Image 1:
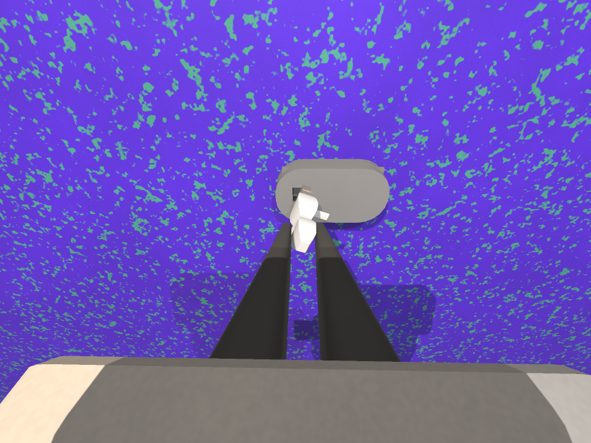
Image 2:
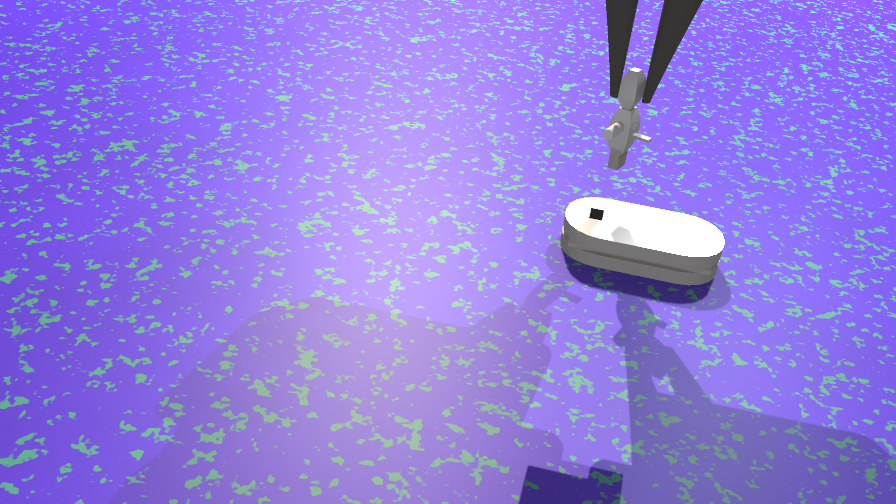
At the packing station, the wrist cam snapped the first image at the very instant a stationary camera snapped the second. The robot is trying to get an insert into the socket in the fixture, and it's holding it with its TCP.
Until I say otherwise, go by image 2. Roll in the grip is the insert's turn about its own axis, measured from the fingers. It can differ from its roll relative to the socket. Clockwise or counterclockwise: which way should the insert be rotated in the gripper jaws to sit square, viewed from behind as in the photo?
Counterclockwise
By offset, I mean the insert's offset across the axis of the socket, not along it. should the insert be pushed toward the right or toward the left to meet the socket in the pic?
toward the left
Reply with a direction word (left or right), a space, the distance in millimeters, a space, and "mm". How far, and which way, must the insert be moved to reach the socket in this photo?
left 3.4 mm
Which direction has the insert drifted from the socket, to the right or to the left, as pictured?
It has drifted to the right.
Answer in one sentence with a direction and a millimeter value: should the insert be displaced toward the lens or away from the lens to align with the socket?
It should be displaced 10.4 mm toward the lens.
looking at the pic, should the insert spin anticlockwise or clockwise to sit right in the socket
anticlockwise
